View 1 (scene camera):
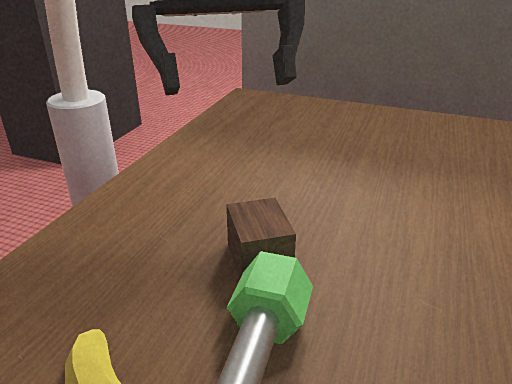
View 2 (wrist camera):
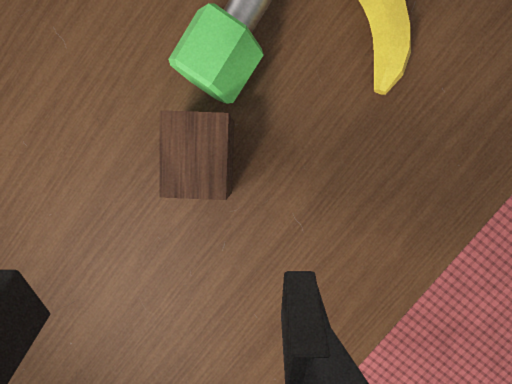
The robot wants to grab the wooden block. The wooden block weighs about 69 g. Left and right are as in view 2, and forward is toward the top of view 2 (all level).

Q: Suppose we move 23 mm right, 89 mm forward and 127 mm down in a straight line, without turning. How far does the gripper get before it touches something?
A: About 116 mm
